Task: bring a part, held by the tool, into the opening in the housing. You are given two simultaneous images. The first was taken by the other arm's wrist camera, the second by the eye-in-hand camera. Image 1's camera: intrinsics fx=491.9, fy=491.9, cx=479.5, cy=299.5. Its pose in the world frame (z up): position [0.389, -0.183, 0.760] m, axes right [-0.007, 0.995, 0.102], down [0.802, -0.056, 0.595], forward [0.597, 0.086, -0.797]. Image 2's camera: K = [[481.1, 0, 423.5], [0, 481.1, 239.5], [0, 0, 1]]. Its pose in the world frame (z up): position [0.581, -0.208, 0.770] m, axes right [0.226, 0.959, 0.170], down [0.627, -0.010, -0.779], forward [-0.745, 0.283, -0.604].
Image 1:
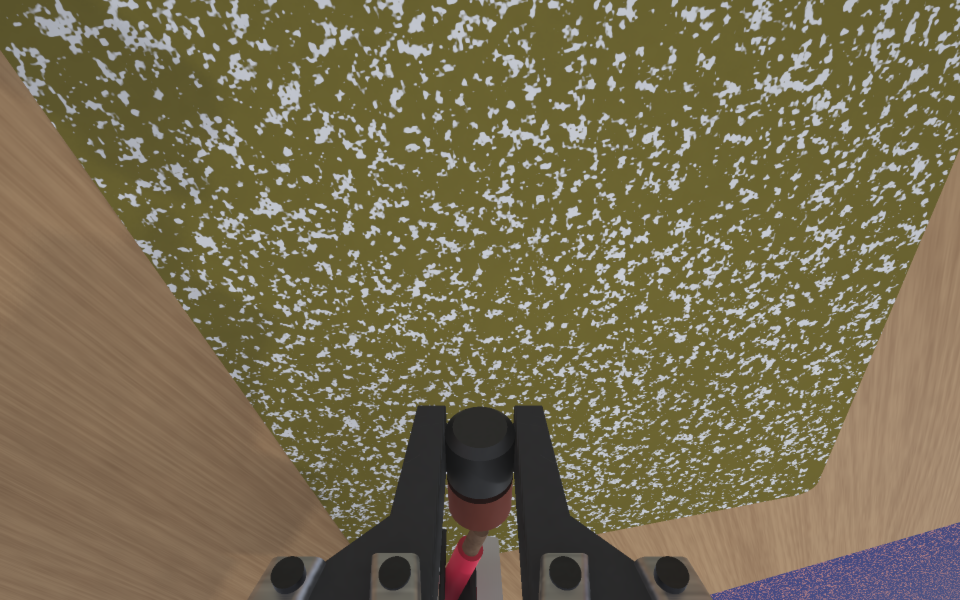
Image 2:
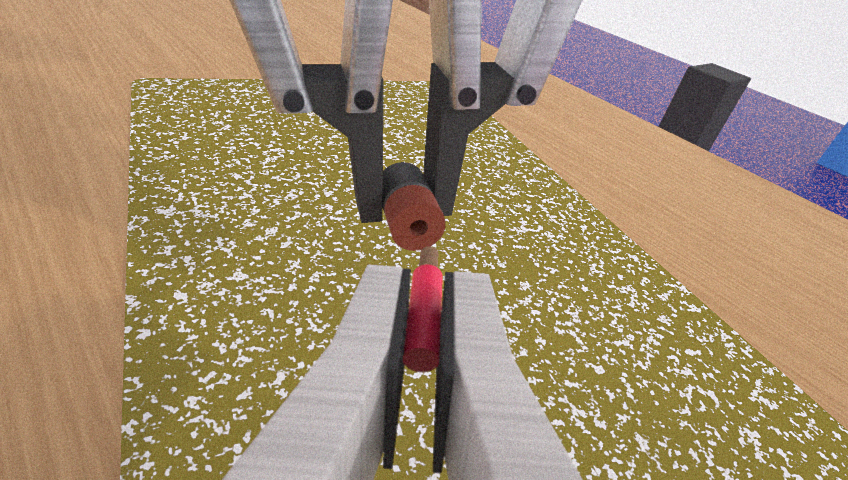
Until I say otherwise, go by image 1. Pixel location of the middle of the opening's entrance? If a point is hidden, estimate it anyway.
(480, 501)
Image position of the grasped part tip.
(480, 528)
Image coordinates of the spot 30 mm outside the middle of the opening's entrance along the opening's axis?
(480, 574)
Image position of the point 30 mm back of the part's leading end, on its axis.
(447, 591)
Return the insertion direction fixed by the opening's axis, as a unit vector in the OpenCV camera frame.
[0.00, -0.84, -0.54]
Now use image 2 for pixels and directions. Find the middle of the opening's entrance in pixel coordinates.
(418, 228)
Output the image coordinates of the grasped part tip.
(429, 253)
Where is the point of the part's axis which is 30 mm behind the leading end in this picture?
(421, 352)
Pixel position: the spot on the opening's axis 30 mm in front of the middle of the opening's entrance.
(453, 311)
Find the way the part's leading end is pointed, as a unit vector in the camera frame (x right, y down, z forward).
[0.06, -0.58, 0.81]
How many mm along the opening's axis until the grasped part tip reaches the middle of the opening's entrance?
10 mm
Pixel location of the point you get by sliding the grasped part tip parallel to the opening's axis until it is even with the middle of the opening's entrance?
(419, 228)
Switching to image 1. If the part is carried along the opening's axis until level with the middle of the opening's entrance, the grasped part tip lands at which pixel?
(480, 501)
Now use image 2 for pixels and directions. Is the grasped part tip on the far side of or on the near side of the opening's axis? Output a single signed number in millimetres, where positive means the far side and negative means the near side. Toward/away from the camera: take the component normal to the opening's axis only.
0
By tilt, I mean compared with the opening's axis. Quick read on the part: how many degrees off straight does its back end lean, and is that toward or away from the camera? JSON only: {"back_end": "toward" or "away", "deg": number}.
{"back_end": "toward", "deg": 6}
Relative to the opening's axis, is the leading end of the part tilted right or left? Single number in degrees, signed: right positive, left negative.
16
